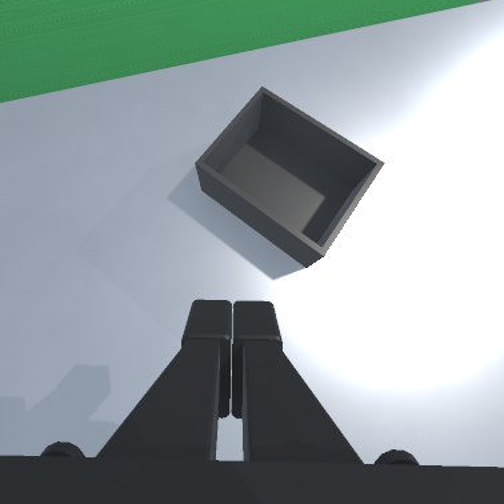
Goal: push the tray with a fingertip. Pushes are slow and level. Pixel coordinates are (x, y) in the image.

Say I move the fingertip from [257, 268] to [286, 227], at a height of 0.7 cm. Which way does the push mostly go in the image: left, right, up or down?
up

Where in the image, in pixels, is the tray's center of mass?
[283, 180]

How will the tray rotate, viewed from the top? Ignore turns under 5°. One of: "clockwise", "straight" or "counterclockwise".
counterclockwise
